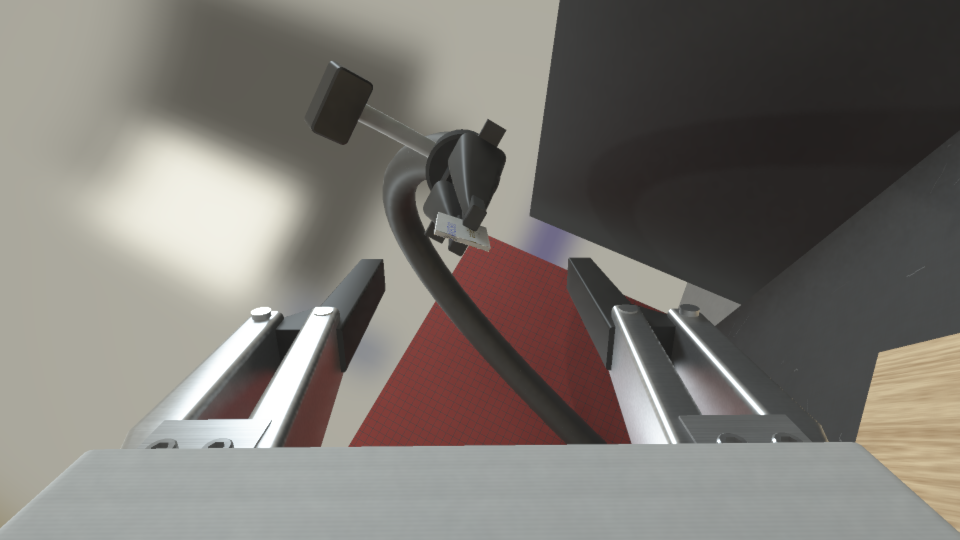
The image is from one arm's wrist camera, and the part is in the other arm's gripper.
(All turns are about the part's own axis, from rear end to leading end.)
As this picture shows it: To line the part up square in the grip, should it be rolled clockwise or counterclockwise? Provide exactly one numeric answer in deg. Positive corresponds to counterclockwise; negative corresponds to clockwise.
-10
